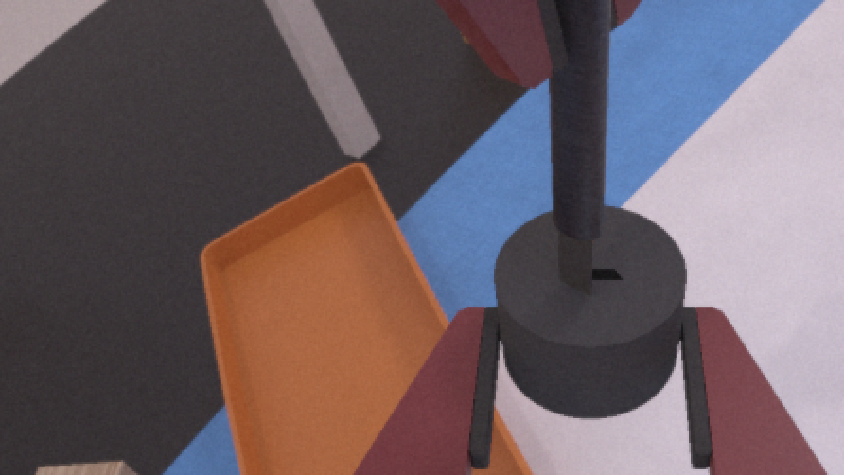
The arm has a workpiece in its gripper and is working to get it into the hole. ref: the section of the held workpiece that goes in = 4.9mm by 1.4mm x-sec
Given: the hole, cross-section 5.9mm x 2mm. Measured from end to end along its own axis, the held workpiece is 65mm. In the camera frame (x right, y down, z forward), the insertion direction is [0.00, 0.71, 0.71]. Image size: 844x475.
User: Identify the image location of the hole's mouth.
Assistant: [601, 274]
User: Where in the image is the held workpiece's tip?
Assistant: [578, 284]
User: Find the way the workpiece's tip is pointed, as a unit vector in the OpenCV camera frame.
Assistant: [-0.01, 0.67, 0.75]
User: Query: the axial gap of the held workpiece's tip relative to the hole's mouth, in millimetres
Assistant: 1
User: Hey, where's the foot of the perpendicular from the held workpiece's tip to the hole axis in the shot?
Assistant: [601, 271]
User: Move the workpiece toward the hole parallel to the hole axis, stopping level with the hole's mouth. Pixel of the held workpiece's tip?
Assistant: [578, 287]
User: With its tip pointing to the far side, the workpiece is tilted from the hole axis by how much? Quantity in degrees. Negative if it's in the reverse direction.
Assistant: 3
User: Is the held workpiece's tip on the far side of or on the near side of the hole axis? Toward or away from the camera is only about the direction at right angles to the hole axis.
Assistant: Near side
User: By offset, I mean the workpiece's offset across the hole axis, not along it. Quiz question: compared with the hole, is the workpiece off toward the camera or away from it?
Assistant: Toward it
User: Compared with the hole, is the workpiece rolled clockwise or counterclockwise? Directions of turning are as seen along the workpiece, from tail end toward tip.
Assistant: Clockwise
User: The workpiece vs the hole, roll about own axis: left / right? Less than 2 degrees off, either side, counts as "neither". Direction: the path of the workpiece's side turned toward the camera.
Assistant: Left
